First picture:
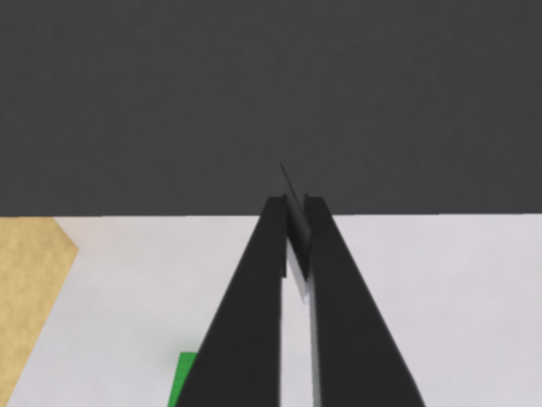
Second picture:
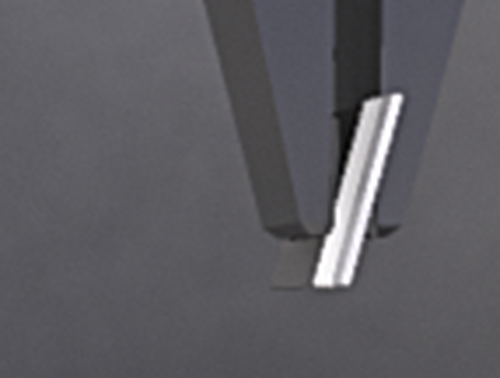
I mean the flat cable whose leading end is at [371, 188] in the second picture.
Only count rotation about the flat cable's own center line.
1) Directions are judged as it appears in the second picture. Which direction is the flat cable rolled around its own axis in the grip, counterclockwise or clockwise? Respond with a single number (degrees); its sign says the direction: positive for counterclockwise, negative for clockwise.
-16
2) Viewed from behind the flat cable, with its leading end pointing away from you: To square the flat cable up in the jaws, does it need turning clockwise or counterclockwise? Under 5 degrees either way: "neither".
clockwise
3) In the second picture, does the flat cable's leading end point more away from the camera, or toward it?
toward
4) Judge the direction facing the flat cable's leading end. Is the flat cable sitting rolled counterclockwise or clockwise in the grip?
clockwise
